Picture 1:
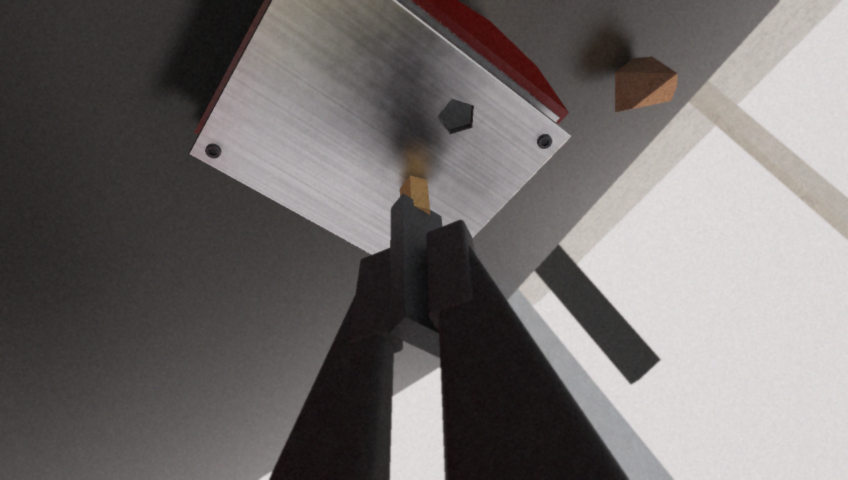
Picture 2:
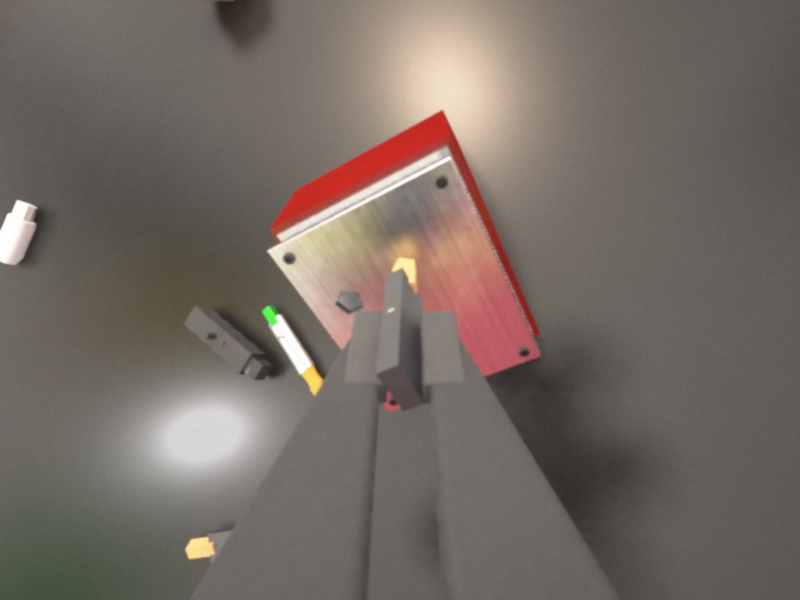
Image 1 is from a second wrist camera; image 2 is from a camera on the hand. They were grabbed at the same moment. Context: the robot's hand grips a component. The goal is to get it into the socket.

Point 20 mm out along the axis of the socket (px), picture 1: (464, 148)
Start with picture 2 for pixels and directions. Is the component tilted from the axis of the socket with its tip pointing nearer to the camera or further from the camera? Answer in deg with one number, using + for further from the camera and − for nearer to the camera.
0
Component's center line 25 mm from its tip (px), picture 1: (417, 236)
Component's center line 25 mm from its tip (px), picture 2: (403, 306)
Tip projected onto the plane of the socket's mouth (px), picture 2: (405, 266)
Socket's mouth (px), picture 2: (349, 302)
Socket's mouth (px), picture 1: (456, 116)
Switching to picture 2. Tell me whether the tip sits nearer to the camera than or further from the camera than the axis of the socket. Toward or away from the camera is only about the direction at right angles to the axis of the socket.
Nearer
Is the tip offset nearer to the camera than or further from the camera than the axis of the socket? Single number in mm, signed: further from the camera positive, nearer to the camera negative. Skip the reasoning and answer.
-17.4
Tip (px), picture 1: (414, 187)
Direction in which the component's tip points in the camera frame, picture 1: [-0.03, -0.58, 0.81]
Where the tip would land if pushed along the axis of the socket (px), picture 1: (414, 186)
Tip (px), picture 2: (405, 267)
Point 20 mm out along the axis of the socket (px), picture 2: (342, 335)
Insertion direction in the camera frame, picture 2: [0.01, -0.54, 0.84]
